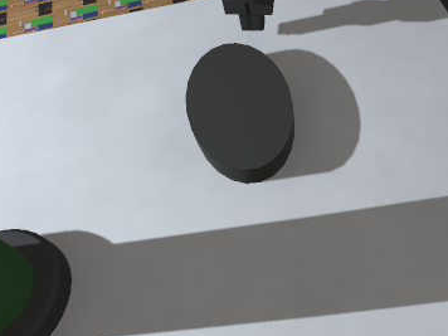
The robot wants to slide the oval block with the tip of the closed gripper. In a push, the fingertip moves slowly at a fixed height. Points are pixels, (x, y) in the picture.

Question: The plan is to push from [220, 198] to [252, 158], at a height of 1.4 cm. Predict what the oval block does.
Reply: It slides, and turns counterclockwise by about 15° (seen from above).
